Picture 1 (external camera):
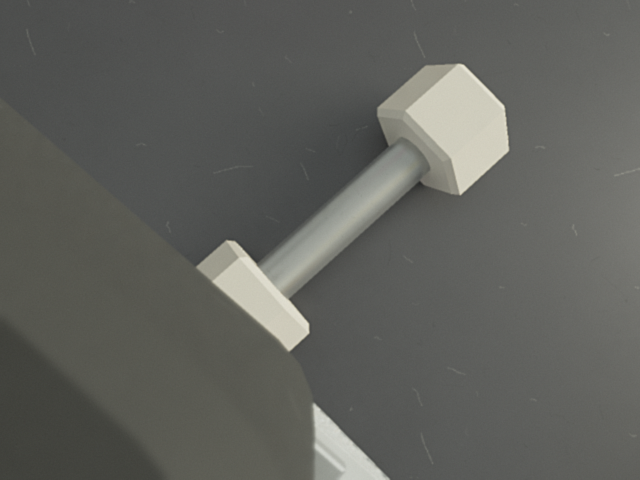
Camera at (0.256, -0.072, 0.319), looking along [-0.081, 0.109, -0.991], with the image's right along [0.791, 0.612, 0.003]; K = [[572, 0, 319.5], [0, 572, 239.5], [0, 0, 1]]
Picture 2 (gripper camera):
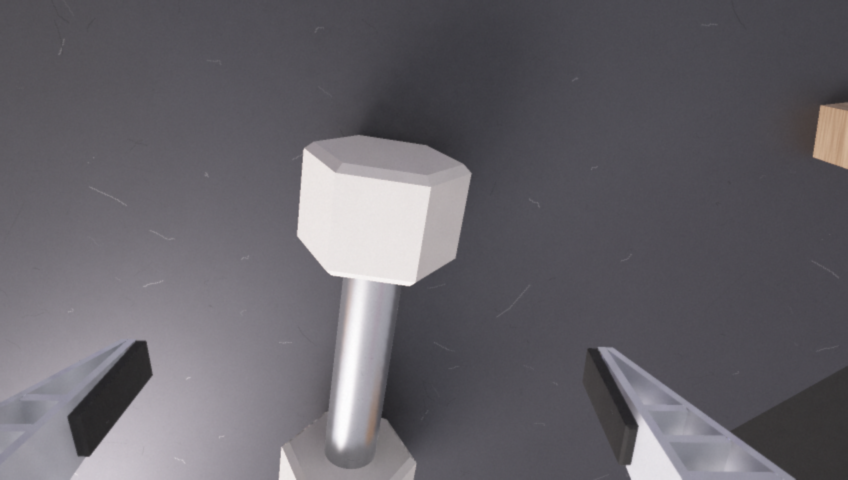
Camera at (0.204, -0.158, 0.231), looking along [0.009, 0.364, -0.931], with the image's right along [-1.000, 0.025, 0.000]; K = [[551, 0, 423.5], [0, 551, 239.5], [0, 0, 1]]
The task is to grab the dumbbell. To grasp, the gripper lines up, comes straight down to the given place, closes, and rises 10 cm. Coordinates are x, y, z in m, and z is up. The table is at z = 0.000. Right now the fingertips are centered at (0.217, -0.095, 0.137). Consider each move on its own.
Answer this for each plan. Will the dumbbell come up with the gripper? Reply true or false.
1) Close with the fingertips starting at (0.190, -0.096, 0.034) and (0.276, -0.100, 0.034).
false
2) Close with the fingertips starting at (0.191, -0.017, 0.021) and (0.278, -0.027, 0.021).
true
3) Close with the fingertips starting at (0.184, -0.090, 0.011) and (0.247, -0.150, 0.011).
false
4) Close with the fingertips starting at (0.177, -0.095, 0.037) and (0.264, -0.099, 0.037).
false
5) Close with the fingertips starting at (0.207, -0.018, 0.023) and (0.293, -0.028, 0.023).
true
